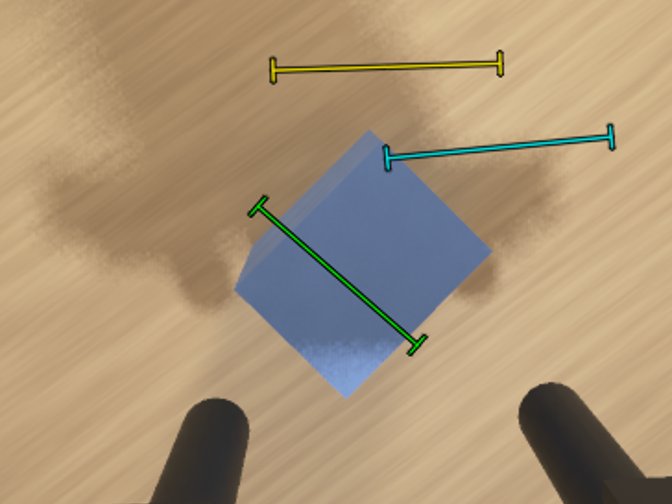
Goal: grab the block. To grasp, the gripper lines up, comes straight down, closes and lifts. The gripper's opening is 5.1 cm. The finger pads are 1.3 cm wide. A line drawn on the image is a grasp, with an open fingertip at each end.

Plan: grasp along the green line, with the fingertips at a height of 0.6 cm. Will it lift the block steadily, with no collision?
Yes
